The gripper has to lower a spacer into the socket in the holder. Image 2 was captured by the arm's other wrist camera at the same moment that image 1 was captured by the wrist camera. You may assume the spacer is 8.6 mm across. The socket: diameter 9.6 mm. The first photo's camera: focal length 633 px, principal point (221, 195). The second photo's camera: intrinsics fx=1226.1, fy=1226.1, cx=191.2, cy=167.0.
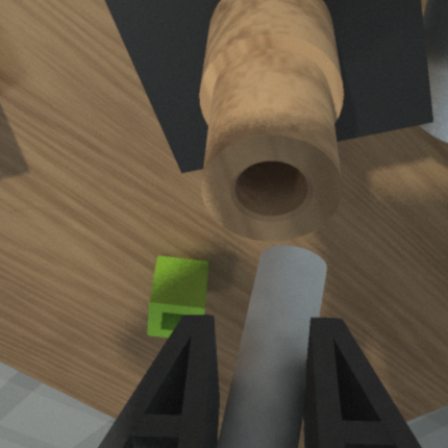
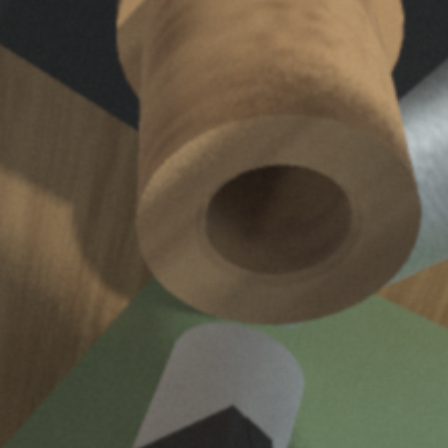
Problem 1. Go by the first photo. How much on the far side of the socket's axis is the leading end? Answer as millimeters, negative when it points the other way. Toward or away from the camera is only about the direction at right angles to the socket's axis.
5.6
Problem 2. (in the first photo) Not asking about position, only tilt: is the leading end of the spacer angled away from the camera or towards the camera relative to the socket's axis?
towards
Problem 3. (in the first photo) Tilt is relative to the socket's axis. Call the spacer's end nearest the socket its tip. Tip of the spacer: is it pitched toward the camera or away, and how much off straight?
Toward, 12.8°
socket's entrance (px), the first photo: (271, 192)
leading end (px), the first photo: (293, 263)
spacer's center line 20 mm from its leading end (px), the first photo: (262, 420)
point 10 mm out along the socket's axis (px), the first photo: (271, 248)
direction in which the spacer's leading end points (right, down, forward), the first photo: [0.23, -0.80, 0.55]
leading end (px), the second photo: (237, 372)
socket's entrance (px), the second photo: (278, 227)
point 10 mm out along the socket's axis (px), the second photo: (290, 344)
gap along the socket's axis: 7.4 mm
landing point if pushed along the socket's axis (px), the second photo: (232, 288)
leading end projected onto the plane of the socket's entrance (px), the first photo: (291, 223)
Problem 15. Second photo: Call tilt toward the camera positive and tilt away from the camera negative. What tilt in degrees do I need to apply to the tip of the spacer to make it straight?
+2.8°
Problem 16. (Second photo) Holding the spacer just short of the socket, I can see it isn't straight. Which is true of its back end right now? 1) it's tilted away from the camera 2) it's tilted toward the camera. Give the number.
2
